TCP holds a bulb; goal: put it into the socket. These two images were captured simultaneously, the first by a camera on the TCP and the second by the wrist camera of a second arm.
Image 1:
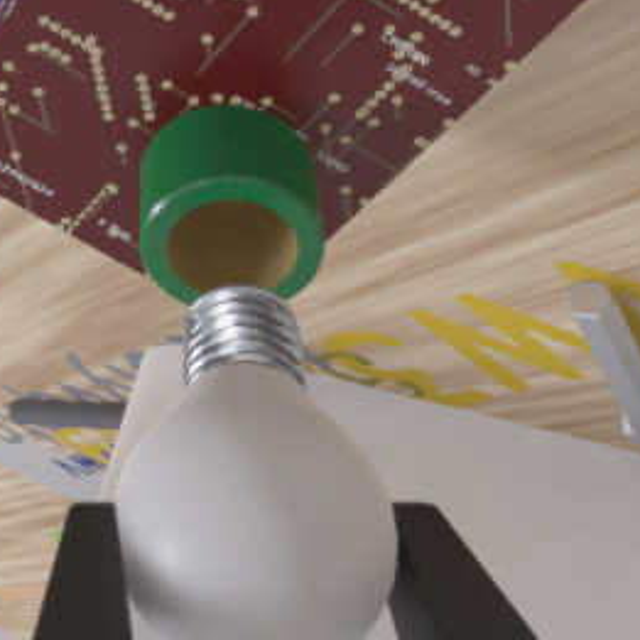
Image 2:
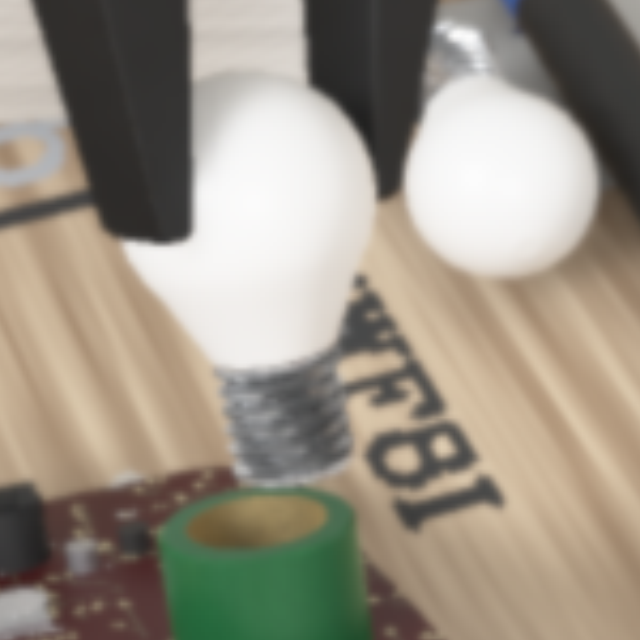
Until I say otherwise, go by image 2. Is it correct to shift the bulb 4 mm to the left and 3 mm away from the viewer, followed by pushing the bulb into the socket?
No. Tilt the bulb's rear end 3 degrees to the right, pivoting on its leading end. Then make that move, and push it straight in.
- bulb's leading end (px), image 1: (241, 326)
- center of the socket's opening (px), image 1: (231, 250)
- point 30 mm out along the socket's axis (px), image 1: (246, 479)
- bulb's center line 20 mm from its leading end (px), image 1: (248, 474)
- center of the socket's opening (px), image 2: (256, 521)
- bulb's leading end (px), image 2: (296, 466)
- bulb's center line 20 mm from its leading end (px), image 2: (257, 264)
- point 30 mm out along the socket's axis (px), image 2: (213, 221)
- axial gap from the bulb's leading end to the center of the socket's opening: 6 mm
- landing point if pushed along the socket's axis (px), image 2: (304, 525)
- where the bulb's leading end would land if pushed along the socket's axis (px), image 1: (238, 287)

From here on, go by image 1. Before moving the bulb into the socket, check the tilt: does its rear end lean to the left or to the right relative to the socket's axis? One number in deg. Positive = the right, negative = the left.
-1

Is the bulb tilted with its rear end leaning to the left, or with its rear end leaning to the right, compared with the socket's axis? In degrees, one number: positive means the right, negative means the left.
-1
